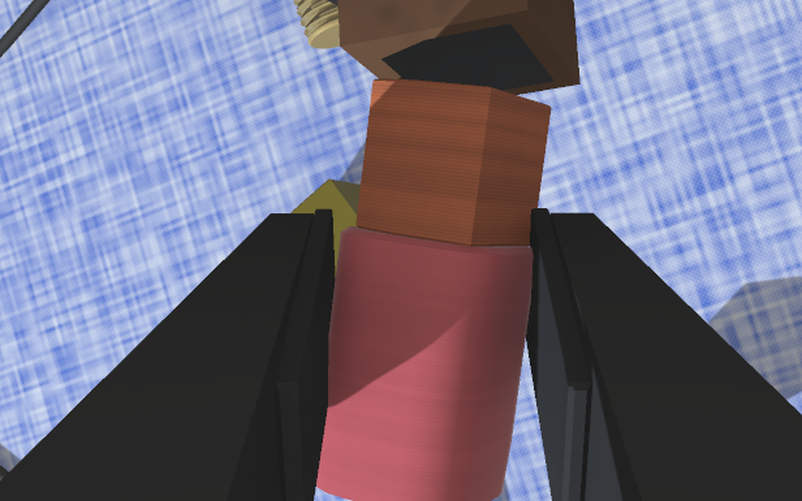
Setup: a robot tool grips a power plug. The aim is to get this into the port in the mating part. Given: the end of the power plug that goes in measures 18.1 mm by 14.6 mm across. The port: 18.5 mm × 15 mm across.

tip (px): [460, 90]
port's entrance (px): [467, 66]
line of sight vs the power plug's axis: 86°
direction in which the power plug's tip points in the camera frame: [0.12, -0.99, -0.12]
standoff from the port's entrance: 3.1 mm
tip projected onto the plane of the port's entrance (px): [458, 63]

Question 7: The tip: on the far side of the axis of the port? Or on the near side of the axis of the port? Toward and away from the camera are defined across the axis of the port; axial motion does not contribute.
near side

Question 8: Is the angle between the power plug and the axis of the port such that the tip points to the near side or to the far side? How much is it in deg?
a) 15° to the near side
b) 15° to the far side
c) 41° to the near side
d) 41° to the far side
a

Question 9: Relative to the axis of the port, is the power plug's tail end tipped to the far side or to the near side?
far side

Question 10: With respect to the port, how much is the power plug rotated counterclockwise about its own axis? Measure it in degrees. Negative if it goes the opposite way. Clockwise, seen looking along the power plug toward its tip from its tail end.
5

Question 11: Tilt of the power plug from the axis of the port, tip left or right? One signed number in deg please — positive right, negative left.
11
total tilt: 19°
